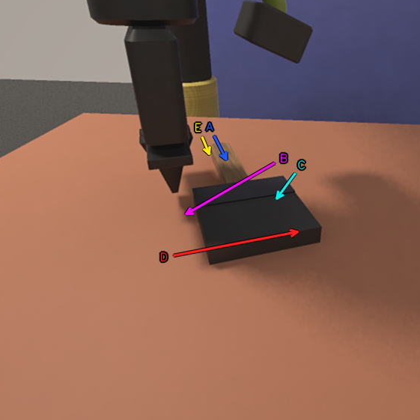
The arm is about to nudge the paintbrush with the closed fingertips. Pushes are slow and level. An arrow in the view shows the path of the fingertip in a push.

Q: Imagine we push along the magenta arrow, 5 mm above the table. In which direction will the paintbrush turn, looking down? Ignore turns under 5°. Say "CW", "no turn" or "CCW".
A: CCW
